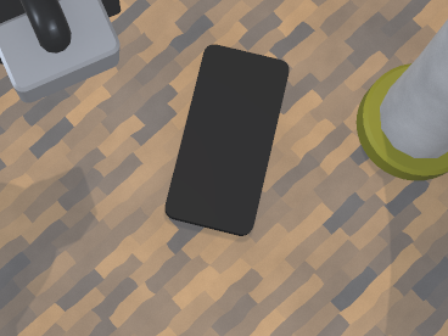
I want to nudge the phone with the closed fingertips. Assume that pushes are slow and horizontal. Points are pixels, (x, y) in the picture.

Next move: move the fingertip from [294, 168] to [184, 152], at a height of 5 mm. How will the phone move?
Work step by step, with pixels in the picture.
In the picture, it goes mostly left.
The center of mass is at [227, 138].
The push's line passes below the center of mass.
Pushing left, below the center of mass, turns it clockwise.
Answer: It slides, and turns clockwise by about 45° (seen from above).
